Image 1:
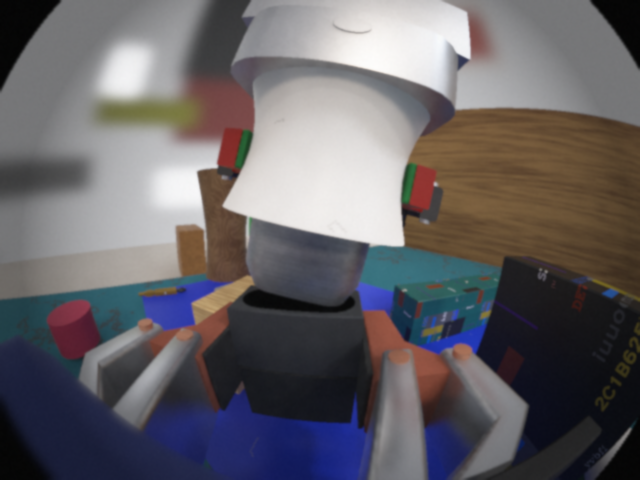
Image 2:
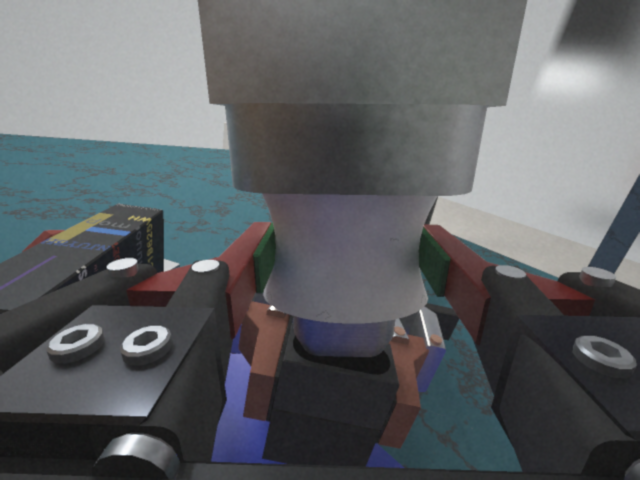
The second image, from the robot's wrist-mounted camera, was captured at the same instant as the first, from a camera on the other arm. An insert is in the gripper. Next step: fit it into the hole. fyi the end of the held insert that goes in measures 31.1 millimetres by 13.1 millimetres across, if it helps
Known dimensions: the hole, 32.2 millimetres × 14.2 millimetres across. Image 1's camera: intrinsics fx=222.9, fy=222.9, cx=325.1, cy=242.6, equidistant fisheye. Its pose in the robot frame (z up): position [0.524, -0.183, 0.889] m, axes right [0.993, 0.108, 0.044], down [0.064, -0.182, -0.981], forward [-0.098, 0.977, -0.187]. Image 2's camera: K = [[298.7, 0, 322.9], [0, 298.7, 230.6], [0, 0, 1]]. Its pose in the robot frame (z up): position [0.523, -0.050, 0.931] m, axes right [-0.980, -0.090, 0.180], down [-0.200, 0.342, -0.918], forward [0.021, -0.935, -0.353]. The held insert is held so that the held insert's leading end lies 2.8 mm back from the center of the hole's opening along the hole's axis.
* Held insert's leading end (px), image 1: [298, 290]
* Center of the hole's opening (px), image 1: [297, 299]
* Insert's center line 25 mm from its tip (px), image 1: [317, 199]
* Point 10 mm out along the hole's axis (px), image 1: [296, 265]
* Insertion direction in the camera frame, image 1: [-0.01, 0.98, 0.18]
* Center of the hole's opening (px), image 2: [341, 350]
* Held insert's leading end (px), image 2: [342, 344]
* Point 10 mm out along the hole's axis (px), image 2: [349, 326]
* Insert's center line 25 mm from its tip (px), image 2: [345, 274]
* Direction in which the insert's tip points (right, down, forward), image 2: [-0.01, 0.94, 0.35]
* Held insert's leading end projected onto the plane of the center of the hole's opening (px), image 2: [340, 350]
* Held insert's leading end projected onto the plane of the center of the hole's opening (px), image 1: [298, 299]
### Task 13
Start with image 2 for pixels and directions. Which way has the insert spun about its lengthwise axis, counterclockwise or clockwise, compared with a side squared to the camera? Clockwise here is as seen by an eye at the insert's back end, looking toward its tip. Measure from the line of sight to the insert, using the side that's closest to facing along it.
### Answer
Counterclockwise
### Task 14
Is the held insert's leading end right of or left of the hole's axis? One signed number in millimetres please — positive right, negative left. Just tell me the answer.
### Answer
0
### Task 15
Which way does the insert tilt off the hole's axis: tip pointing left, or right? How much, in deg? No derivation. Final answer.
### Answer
12° right
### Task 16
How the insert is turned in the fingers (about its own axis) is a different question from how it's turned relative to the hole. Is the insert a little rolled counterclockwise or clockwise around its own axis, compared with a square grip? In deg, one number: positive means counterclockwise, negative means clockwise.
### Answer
0
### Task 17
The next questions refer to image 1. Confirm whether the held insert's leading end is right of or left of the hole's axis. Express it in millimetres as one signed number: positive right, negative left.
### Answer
0
